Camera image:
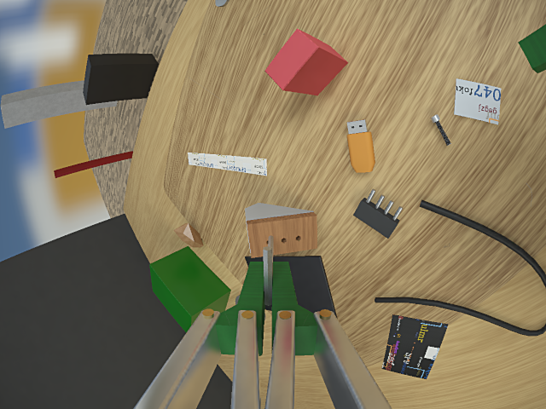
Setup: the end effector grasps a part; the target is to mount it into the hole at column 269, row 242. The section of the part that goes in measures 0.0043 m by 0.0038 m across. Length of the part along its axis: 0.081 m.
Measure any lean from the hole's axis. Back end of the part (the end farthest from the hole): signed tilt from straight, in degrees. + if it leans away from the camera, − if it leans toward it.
-4.1°
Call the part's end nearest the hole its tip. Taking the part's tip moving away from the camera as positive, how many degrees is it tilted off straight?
4.1°
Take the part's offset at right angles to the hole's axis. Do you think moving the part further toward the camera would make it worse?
Yes
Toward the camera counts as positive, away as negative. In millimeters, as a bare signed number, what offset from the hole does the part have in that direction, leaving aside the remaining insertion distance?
11.5
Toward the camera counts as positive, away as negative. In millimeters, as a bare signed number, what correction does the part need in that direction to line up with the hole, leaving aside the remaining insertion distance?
-11.5
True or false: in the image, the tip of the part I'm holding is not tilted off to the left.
True
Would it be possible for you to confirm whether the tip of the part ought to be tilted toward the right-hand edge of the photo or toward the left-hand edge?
It ought to be tilted toward the left-hand edge.
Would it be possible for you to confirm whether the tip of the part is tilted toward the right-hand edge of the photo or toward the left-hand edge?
It is tilted toward the right-hand edge.
